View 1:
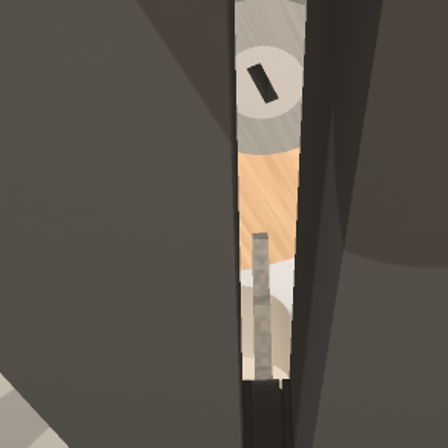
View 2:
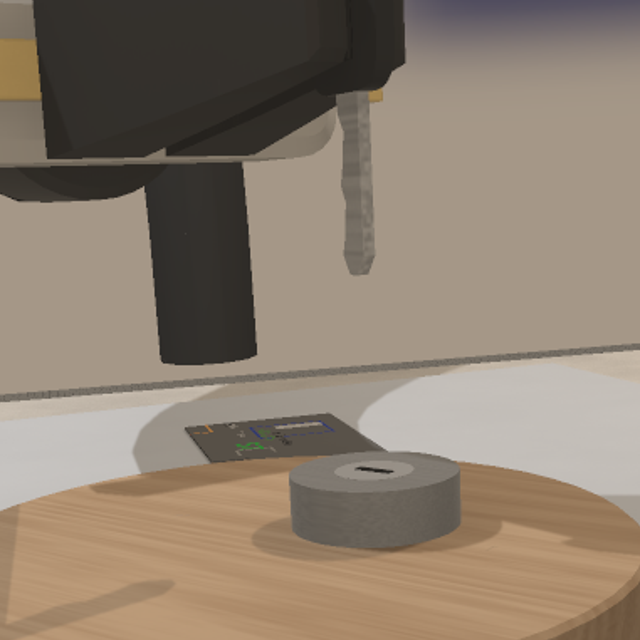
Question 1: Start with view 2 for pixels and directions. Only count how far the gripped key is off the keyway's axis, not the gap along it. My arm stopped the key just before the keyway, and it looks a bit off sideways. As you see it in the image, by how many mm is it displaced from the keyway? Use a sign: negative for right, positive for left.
+1 mm

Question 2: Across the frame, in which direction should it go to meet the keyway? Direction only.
right
